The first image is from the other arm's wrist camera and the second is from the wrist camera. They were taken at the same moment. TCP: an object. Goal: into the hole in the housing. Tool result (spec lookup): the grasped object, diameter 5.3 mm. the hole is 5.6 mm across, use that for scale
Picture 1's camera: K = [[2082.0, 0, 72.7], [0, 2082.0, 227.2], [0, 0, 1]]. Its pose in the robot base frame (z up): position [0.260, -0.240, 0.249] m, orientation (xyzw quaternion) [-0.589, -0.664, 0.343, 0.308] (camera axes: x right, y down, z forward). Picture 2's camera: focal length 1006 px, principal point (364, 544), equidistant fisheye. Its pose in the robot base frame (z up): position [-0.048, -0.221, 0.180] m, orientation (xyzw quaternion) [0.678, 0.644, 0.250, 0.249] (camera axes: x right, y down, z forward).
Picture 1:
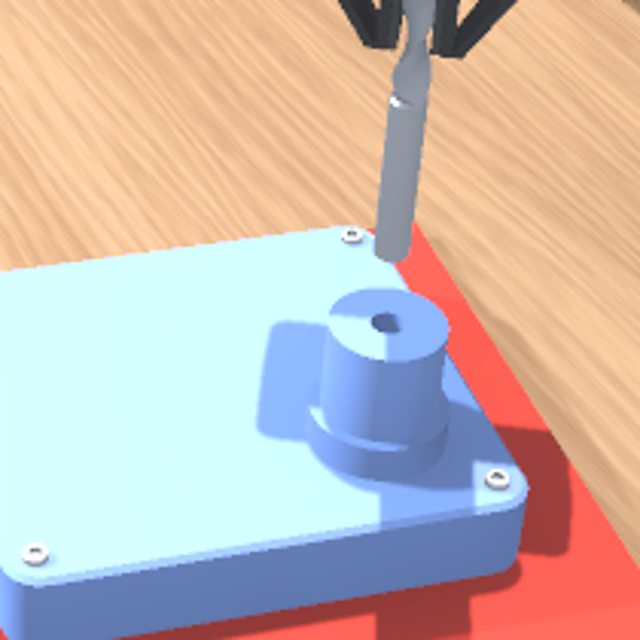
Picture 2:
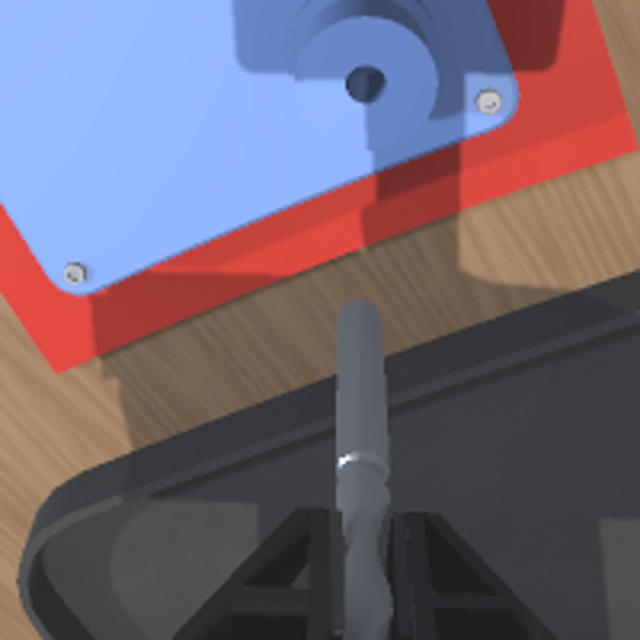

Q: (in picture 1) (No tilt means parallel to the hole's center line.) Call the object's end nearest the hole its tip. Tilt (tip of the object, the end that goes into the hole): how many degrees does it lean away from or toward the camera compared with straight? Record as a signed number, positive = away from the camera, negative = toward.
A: 5°

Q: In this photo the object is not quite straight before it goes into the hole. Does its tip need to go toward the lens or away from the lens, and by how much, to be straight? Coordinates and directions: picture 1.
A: Toward the lens, 5°

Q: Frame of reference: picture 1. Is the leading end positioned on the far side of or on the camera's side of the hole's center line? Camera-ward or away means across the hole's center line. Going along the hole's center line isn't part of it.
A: Camera's side

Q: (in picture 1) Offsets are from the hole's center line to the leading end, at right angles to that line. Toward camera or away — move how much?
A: 21.1 mm away from the camera.
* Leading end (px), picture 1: (391, 253)
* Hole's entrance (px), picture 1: (388, 323)
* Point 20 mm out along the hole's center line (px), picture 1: (400, 222)
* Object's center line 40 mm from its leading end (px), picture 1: (417, 26)
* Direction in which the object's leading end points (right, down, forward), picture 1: [0.01, 0.77, 0.64]
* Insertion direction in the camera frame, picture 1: [0.00, 0.82, 0.58]
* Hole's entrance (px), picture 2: (366, 84)
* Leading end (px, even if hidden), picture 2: (359, 316)
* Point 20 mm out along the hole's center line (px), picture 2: (369, 127)
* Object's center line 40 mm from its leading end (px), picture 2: (364, 560)
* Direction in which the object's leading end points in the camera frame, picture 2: [-0.02, -0.72, 0.69]
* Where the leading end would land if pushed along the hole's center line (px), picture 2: (356, 223)
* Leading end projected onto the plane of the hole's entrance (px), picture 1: (373, 405)
